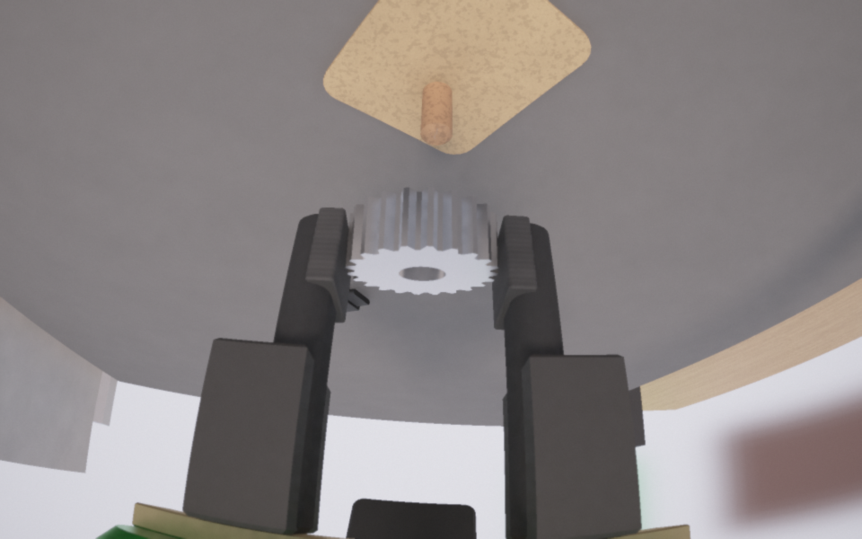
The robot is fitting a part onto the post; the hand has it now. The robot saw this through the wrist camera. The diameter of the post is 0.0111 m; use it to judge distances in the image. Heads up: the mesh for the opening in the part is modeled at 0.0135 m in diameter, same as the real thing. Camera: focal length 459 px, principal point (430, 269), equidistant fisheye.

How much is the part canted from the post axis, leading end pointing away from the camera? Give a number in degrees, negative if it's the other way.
-9
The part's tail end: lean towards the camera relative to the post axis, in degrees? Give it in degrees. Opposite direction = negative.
-9
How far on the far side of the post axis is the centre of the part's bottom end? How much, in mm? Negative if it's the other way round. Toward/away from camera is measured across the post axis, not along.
-0.4
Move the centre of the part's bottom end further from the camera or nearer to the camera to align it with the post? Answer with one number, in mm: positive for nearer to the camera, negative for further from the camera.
-0.4
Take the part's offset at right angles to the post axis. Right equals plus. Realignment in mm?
3.3 mm
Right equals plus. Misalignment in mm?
-3.3 mm
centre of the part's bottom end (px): (423, 222)
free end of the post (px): (436, 138)
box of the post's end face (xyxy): [425, 131, 446, 145]
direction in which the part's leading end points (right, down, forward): [0.02, -0.95, 0.32]
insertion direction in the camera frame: [0.02, -0.89, 0.46]
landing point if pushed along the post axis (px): (426, 137)
